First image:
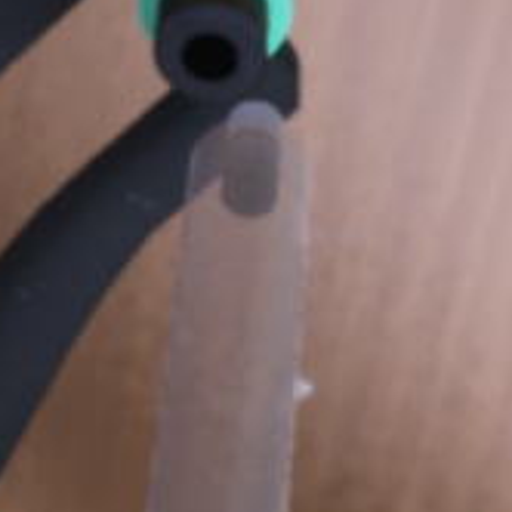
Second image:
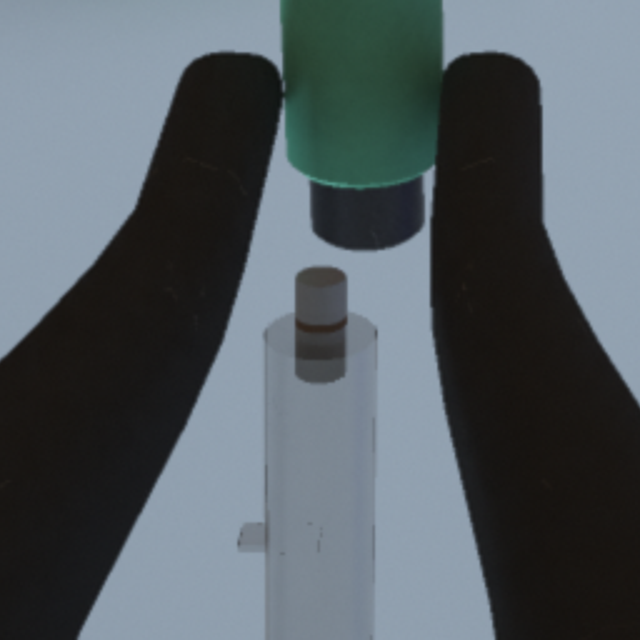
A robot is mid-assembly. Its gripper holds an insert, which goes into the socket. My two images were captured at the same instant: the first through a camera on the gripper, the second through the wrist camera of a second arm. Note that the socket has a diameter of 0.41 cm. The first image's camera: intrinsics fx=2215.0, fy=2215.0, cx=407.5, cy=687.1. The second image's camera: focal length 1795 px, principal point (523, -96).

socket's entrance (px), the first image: (210, 57)
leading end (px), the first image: (256, 121)
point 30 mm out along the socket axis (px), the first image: (187, 351)
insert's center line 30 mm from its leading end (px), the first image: (223, 450)
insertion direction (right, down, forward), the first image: [-0.01, -0.78, 0.63]
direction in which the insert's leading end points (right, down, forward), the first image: [0.03, -0.82, 0.57]
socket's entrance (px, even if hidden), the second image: (368, 226)
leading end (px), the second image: (320, 276)
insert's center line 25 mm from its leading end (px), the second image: (319, 583)
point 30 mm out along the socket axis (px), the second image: (378, 582)
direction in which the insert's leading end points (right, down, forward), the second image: [0.03, -0.97, -0.23]
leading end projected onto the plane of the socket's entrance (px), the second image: (318, 219)
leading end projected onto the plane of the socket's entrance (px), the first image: (258, 81)
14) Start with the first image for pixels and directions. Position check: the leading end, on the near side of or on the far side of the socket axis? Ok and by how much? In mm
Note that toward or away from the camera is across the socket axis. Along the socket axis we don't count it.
far side, 1.6 mm
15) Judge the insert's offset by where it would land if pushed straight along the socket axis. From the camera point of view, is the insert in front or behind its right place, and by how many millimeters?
Behind, 1.6 mm
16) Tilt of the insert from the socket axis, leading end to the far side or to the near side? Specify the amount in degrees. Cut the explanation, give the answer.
near side, 4°
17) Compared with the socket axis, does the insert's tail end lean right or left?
left
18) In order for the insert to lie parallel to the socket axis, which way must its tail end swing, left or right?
right
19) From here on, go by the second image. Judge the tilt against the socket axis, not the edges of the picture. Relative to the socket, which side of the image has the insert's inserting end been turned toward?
Right
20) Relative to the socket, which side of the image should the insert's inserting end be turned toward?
Left
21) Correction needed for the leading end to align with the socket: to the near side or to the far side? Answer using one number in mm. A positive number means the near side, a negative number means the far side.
1.6
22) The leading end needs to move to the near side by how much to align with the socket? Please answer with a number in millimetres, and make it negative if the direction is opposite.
1.6
